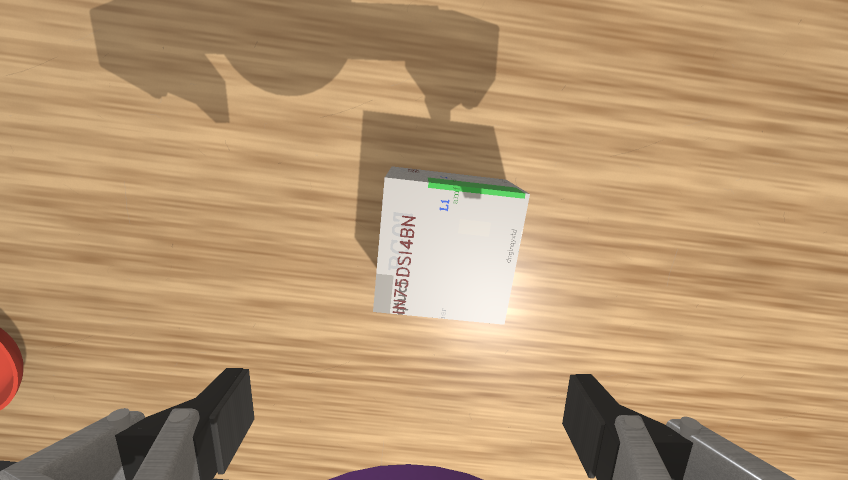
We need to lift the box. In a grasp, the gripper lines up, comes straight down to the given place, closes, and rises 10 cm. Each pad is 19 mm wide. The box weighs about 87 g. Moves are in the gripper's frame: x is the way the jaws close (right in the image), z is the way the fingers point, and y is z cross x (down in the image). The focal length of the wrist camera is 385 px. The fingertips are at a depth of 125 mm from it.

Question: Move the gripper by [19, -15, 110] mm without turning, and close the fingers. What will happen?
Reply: It's held firmly, and lifts cleanly.

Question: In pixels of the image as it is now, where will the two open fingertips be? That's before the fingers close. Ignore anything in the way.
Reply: [359, 246] and [531, 251]
